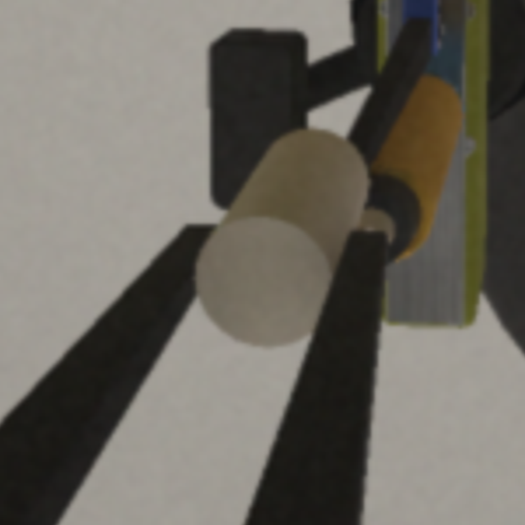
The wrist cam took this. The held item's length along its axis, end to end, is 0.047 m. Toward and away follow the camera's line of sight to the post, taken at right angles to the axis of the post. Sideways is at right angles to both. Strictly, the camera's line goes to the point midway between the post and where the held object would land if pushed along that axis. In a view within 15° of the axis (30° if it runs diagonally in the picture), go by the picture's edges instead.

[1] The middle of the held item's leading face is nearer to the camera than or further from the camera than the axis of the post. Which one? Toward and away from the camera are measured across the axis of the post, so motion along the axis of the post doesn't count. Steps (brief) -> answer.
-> Leading end at [314, 181], post at [367, 241]
Gap along the axis ≈ 4.5 mm
Pushed straight on, it lands at [319, 173]
Its miss has a component of 37.7 px nearer to the camera
Scale that way ≈ 6.19 px/mm
Offset = 37.7 / 6.19 = 6.1 mm
Final answer: nearer
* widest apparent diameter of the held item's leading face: 110 px
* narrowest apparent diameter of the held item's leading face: 103 px
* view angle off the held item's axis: 17 degrees
